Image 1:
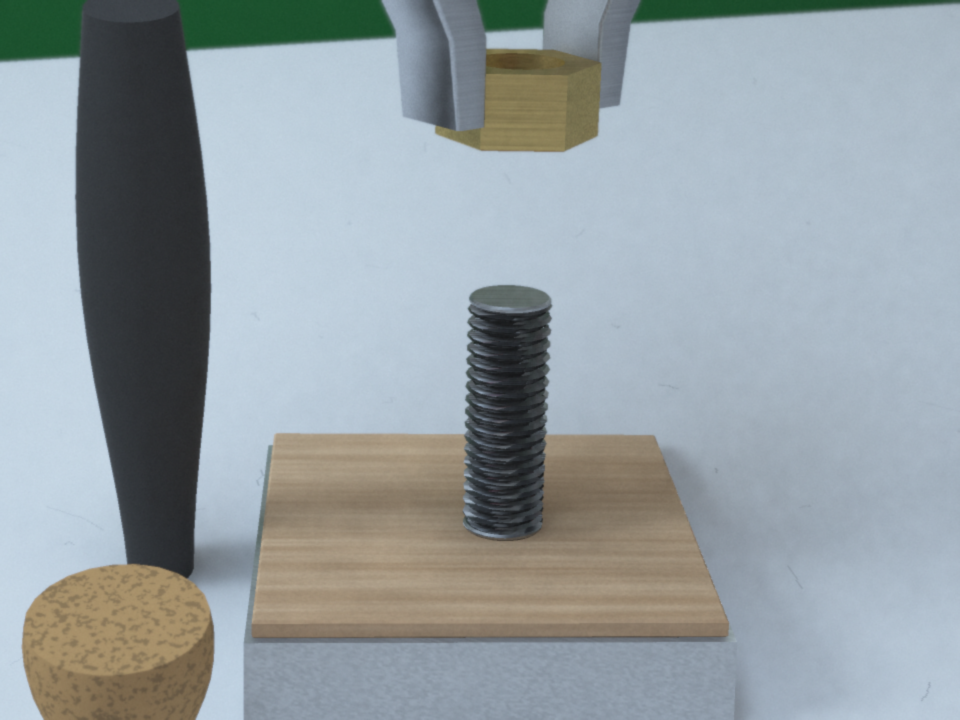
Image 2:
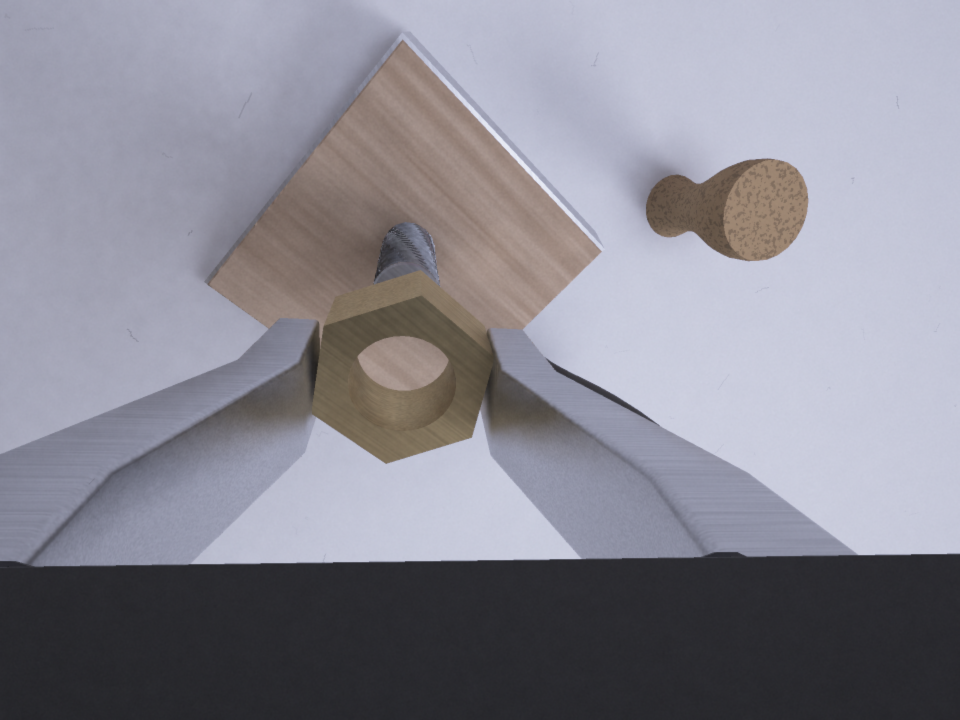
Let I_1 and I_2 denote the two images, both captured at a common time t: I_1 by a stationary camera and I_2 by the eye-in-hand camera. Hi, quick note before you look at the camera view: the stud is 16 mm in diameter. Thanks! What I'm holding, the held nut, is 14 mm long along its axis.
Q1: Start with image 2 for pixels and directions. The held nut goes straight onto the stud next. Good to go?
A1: Yes. It's lined up and straight, so guide it straight on.
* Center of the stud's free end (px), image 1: (510, 296)
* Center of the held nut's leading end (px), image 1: (516, 136)
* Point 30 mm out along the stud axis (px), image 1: (515, 137)
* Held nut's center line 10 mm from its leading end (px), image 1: (518, 81)
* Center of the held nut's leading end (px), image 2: (404, 349)
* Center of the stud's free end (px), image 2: (406, 295)
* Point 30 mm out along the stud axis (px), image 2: (404, 349)
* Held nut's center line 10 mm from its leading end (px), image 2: (403, 375)
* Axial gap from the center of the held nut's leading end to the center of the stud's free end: 30 mm
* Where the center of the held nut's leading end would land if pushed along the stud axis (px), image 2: (406, 295)
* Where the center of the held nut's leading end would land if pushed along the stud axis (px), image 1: (511, 296)
